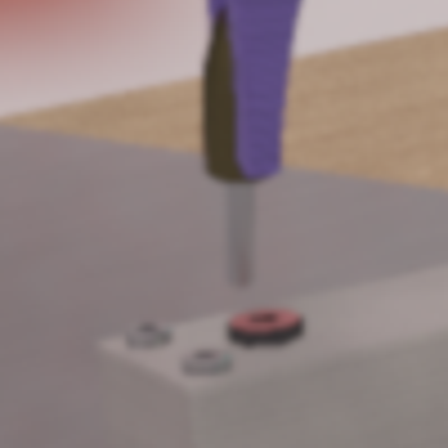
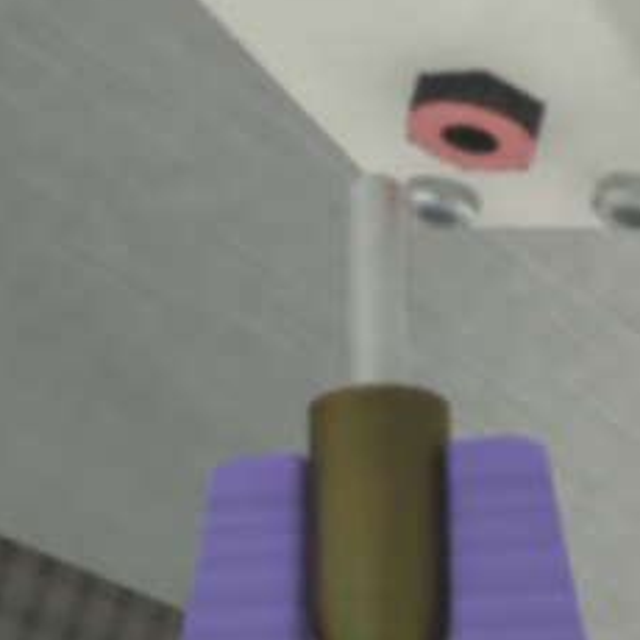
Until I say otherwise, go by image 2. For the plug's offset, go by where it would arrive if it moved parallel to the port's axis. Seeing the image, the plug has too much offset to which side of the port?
The left
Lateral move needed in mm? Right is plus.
5.8 mm
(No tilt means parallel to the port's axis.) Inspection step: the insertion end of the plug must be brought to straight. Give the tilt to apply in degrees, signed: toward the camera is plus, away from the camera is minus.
6°
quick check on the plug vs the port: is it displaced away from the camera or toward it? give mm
away from the camera, 3.5 mm
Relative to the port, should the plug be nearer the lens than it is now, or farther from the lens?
Nearer
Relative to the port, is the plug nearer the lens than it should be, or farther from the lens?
Farther
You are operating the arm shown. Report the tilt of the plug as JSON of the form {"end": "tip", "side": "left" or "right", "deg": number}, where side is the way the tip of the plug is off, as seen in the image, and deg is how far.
{"end": "tip", "side": "left", "deg": 15}
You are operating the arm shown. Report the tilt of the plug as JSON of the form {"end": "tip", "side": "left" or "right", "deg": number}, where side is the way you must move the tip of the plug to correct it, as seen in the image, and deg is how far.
{"end": "tip", "side": "right", "deg": 15}
